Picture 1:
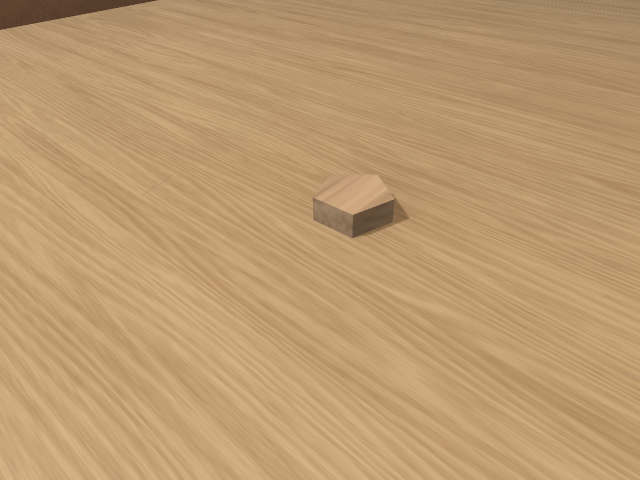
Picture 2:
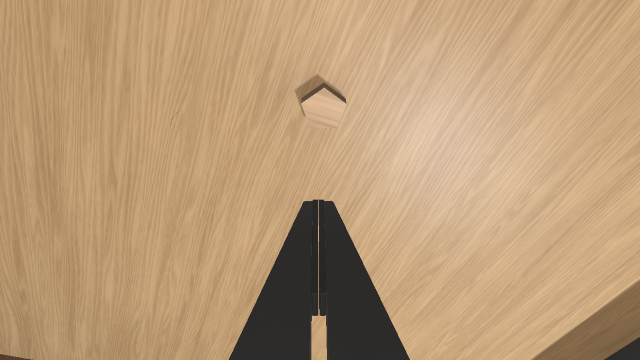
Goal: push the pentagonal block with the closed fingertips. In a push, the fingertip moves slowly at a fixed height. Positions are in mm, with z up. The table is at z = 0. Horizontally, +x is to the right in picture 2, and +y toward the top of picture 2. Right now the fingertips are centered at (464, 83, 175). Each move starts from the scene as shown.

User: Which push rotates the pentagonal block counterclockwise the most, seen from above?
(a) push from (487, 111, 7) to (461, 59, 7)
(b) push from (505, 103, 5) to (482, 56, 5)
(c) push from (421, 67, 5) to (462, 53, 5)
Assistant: (a)
